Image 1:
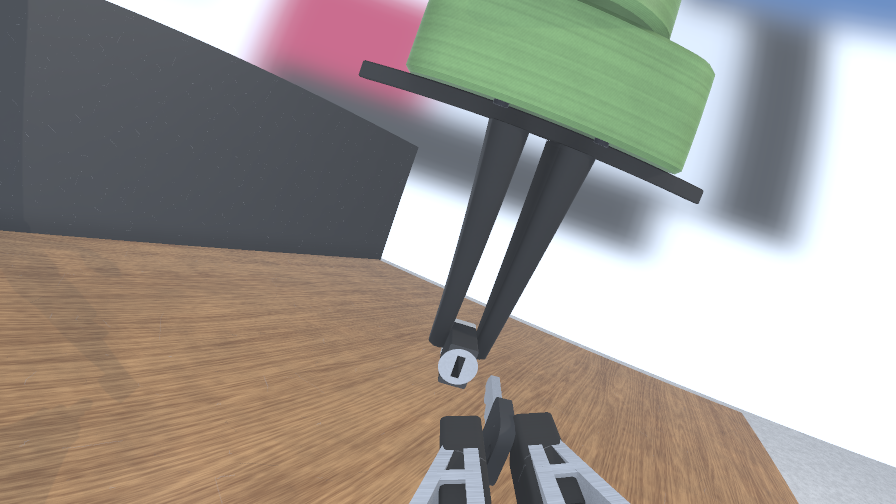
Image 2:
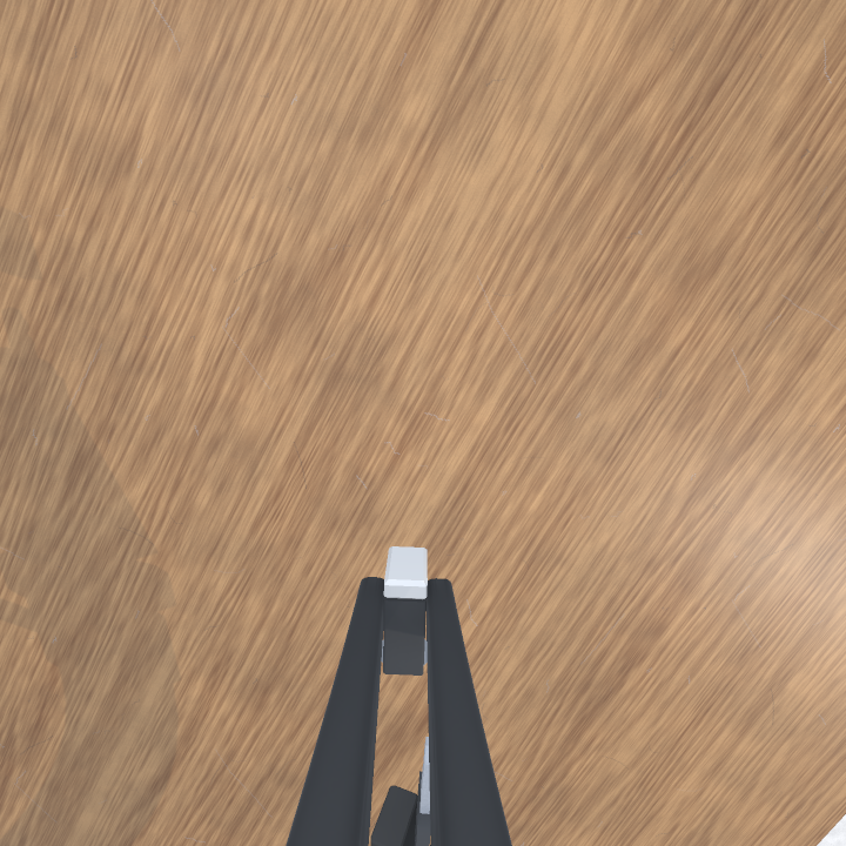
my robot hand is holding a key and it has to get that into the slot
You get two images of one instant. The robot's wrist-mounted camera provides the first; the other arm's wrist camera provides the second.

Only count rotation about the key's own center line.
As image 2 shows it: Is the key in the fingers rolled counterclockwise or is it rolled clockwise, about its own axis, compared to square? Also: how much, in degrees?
counterclockwise, 16°
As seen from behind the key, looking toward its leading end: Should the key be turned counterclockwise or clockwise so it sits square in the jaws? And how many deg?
counterclockwise, 16°
